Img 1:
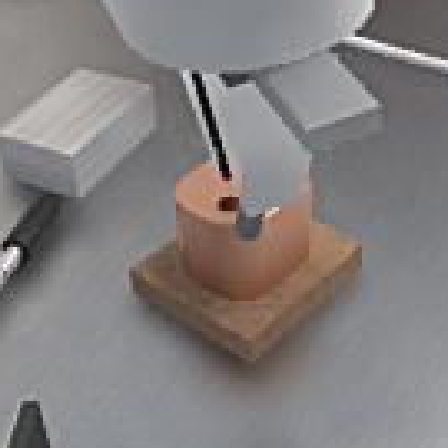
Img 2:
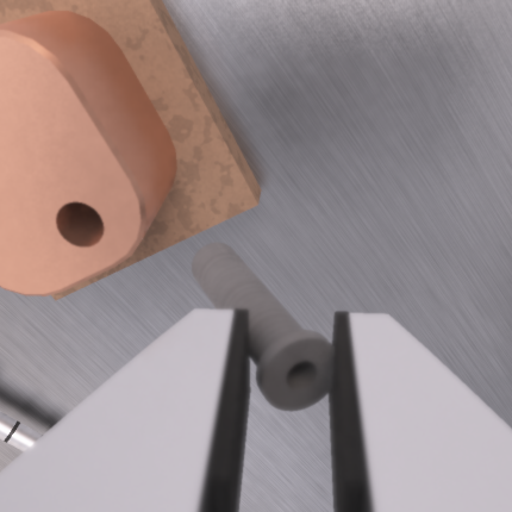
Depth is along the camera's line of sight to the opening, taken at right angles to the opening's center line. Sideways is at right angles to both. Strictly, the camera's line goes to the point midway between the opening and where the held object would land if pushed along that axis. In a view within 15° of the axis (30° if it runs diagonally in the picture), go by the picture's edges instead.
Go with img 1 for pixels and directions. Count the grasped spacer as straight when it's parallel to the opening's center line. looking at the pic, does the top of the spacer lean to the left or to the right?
right
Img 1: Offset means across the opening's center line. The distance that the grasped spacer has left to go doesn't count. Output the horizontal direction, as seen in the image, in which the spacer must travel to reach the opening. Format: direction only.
left
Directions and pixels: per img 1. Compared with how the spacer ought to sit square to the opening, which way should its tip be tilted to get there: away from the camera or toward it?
Toward it
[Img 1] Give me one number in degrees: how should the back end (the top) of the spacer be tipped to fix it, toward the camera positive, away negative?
-24°
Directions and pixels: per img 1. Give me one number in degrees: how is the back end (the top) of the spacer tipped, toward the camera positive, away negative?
+24°
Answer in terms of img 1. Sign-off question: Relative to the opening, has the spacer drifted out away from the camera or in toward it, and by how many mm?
In toward the camera, 23 mm
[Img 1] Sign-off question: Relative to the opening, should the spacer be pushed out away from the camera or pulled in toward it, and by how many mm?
Out away from the camera, 23 mm
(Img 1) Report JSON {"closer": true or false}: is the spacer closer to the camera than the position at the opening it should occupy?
{"closer": true}
